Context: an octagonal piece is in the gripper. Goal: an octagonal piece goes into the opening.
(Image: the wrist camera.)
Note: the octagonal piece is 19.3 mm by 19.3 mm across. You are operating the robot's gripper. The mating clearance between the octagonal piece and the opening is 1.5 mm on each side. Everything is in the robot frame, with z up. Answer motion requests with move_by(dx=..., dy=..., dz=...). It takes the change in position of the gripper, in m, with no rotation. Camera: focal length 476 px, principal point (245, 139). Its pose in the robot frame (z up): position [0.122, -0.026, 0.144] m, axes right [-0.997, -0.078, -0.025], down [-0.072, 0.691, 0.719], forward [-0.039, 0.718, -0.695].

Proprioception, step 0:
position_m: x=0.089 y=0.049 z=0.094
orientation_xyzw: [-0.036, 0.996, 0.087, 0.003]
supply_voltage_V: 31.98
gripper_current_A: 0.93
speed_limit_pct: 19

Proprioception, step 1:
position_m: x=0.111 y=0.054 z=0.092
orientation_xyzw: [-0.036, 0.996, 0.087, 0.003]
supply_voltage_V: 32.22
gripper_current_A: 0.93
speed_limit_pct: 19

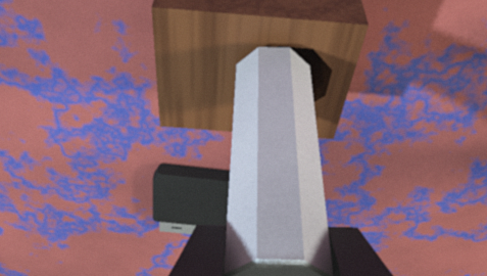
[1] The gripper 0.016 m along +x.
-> move_by(dx=0.016, dy=0.000, dz=0.000)
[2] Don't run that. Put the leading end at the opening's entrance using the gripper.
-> move_by(dx=-0.005, dy=0.003, dz=-0.003)
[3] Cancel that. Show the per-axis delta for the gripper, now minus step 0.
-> x=0.022 y=0.005 z=-0.002
